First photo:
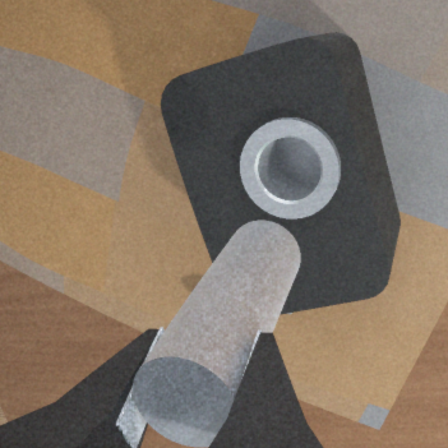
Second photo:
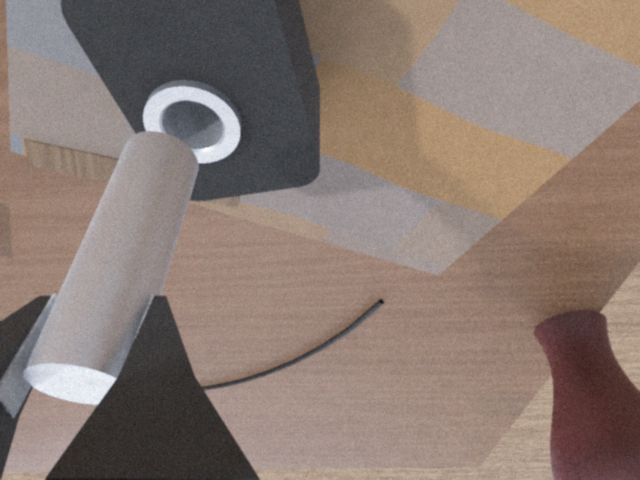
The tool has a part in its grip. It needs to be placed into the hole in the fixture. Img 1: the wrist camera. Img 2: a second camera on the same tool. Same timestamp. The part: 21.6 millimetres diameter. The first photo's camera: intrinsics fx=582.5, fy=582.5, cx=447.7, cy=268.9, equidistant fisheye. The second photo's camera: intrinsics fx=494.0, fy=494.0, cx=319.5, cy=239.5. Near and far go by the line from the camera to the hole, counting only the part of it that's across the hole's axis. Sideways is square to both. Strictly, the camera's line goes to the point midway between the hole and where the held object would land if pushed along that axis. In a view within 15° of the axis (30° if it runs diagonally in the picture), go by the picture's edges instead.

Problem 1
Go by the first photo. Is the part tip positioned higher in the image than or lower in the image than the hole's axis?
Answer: lower

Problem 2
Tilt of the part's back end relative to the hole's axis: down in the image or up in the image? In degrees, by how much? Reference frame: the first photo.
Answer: 0 degrees

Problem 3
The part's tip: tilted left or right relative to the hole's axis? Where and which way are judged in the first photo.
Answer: left

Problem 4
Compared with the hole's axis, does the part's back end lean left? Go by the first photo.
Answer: no
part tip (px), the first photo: (264, 255)
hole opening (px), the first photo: (288, 170)
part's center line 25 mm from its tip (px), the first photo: (241, 295)
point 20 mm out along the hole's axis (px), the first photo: (271, 187)
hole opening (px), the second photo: (192, 127)
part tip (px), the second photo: (162, 159)
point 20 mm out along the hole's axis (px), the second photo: (182, 165)
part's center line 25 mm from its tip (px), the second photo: (138, 223)
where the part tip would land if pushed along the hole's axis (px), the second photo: (182, 90)
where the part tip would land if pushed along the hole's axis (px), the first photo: (293, 214)
